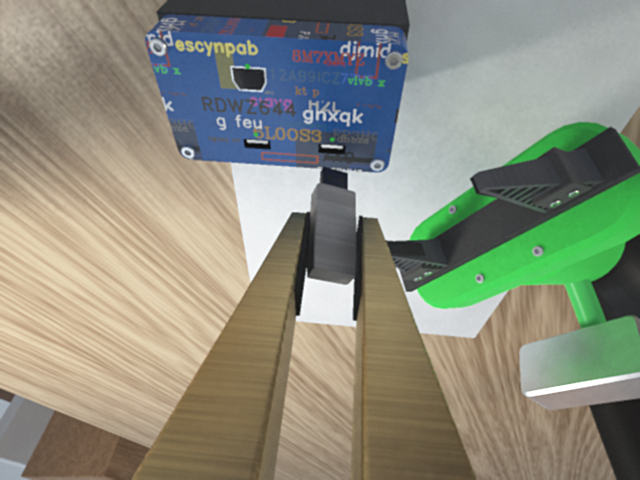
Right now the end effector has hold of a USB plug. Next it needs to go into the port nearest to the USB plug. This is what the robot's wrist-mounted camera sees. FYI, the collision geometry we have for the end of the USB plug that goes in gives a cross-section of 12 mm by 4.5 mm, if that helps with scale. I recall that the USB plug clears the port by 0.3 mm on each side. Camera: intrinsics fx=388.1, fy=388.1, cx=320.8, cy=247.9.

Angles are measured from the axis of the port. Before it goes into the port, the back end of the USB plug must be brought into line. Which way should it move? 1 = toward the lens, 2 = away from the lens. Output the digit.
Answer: 1
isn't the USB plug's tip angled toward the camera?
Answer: yes
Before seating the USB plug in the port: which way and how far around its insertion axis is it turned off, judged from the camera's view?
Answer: clockwise 19°
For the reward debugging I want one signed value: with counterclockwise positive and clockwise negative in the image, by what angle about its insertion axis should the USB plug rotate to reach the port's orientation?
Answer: 19°
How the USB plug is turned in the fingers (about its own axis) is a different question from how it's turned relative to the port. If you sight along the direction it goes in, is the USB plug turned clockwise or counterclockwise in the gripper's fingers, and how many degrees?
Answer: Clockwise, 19 degrees
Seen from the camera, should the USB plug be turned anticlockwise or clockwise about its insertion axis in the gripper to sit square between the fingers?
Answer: Anticlockwise
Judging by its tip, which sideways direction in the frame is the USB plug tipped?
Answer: Left
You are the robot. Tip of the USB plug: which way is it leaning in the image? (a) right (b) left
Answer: b
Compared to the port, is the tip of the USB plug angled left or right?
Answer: Left.
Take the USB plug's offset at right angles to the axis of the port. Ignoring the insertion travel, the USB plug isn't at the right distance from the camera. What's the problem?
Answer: It's too far from the camera.
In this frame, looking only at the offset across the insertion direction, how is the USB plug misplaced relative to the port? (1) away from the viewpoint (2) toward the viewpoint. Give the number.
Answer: 1
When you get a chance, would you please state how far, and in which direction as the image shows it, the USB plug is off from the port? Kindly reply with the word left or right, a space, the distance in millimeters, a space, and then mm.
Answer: right 2.1 mm
